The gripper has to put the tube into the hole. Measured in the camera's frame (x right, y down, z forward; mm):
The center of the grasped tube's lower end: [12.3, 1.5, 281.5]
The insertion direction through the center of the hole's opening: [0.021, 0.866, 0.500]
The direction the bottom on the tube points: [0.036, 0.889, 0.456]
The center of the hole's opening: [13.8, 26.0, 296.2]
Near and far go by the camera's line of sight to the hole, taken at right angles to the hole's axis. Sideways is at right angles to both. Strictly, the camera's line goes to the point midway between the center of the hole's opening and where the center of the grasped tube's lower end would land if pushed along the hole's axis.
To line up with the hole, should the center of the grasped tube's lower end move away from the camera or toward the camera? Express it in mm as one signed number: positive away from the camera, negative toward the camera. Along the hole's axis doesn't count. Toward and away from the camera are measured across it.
+0.5
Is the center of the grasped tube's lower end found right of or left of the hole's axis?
Left
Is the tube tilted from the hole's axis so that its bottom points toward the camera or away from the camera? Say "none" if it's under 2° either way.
Toward
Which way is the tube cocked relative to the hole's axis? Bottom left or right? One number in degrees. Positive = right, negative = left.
+1
